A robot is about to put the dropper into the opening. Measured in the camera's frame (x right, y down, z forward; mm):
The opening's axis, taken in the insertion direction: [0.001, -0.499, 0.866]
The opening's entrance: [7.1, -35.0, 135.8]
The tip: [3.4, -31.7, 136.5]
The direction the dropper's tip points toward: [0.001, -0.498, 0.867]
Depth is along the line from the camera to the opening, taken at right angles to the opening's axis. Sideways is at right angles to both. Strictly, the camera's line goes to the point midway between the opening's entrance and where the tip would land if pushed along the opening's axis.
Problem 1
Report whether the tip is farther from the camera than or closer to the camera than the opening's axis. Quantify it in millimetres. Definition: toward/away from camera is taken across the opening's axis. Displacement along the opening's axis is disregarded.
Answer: Farther, 3 mm
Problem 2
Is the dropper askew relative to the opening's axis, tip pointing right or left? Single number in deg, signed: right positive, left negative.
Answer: 0
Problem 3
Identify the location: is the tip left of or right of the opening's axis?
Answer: Left
